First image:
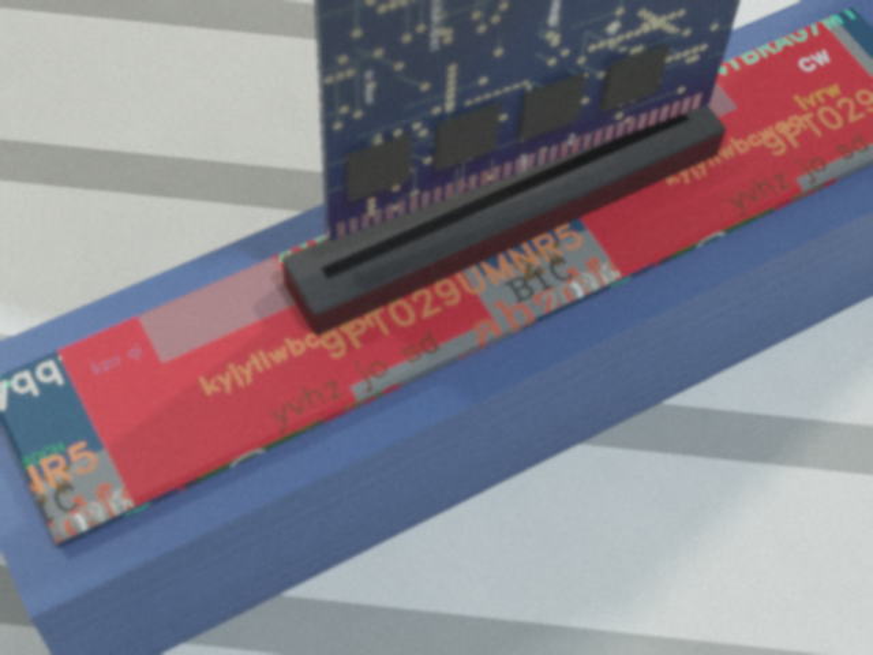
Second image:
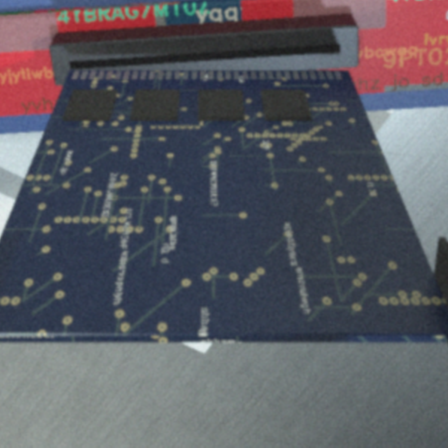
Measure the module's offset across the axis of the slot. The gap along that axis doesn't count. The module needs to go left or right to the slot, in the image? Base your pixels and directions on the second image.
Left
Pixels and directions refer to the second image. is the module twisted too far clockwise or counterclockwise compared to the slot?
clockwise
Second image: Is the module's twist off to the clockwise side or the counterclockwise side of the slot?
clockwise
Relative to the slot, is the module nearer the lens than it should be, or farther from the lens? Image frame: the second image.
Farther
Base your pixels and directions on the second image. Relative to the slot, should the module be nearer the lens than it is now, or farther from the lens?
Nearer
